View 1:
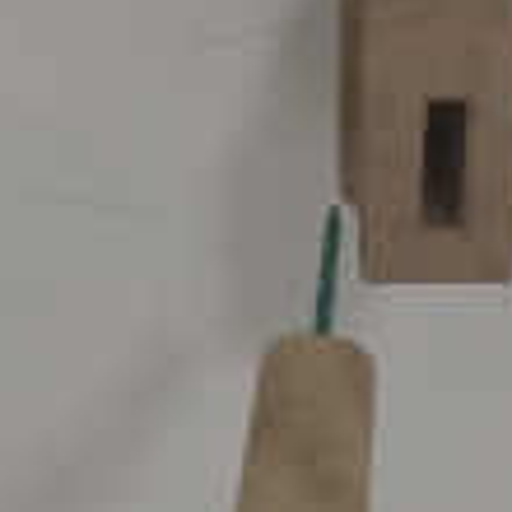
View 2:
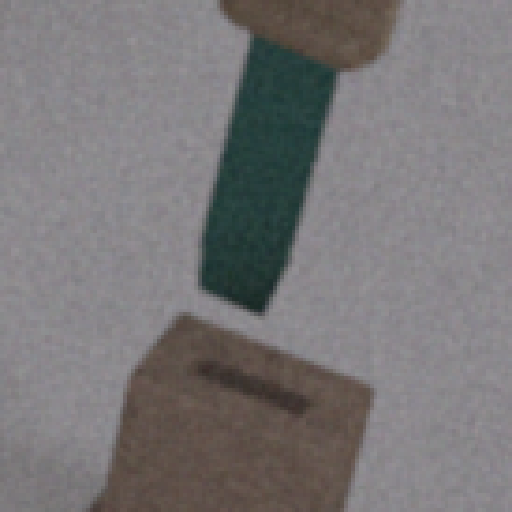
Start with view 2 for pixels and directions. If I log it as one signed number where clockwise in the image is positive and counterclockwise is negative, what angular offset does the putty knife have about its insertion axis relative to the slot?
4°
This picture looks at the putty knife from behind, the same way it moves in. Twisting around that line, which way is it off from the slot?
Clockwise.
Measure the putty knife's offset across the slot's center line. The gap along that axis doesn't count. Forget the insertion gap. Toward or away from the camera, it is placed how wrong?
Too far away from the camera
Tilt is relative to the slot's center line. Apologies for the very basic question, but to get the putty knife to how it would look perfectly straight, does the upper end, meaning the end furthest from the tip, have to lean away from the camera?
No
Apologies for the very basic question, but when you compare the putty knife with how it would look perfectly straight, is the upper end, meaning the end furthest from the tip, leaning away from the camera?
Yes
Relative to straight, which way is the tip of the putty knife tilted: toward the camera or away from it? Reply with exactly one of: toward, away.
toward
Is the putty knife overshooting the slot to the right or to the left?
left
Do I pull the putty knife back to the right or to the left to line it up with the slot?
right
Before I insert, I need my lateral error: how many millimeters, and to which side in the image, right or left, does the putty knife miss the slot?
5 mm, left
